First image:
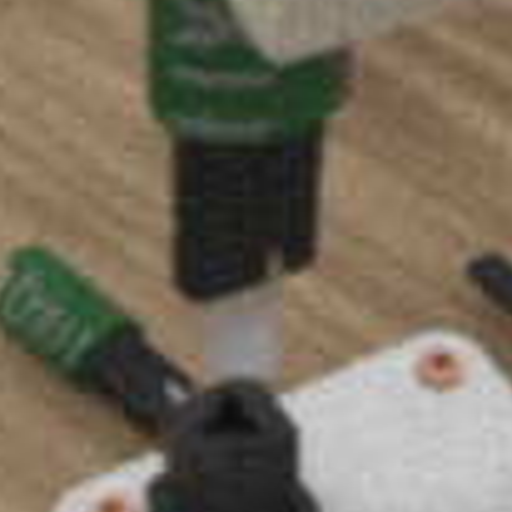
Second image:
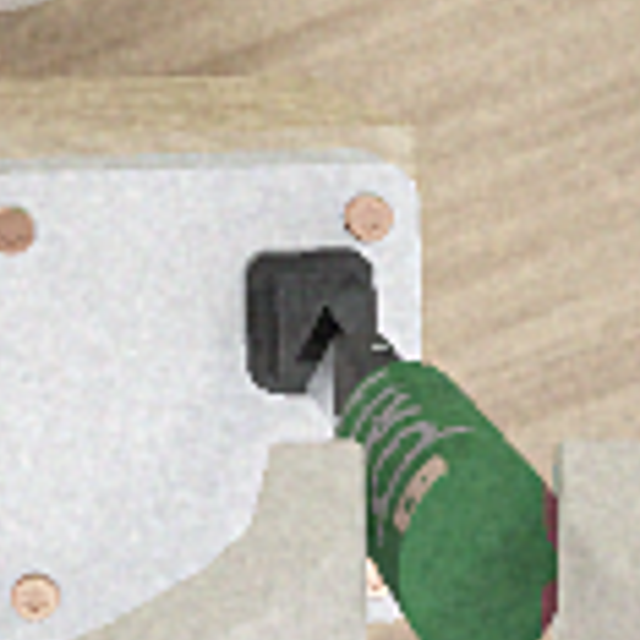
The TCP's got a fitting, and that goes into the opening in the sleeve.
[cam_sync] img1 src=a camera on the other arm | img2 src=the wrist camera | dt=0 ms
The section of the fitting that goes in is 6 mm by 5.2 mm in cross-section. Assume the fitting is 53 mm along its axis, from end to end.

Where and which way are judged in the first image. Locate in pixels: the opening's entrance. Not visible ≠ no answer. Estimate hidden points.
(229, 418)
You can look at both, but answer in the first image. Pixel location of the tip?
(240, 365)
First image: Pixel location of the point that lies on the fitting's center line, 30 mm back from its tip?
(250, 68)
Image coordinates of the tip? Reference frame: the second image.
(336, 368)
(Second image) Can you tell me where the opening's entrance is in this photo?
(327, 343)
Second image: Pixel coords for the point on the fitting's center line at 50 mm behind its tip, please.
(474, 551)
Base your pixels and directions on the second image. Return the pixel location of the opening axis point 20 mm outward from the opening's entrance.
(356, 382)
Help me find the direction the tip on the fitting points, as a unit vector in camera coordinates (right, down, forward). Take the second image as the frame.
[-0.25, -0.35, 0.90]
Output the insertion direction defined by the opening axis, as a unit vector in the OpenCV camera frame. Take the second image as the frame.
[-0.19, -0.27, 0.95]
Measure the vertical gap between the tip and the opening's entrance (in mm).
6 mm
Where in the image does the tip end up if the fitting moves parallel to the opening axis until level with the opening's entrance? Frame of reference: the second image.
(327, 356)
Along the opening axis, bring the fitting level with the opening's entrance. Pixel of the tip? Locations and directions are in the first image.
(241, 413)
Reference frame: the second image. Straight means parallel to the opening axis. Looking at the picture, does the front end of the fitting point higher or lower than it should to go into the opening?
higher
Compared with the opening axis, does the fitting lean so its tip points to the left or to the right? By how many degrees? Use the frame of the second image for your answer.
Left, 4 degrees
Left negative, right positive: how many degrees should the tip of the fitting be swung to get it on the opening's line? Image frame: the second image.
4°
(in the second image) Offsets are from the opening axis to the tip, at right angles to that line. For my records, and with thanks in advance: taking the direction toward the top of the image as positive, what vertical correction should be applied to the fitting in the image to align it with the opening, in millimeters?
+1 mm
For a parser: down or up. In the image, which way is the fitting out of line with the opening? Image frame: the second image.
down
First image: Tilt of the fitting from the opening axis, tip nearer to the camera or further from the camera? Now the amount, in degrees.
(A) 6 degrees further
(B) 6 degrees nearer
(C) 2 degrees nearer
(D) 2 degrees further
B
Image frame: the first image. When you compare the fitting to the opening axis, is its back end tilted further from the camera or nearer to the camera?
Further
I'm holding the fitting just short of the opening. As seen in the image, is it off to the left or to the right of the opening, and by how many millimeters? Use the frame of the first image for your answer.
To the right, 1 mm
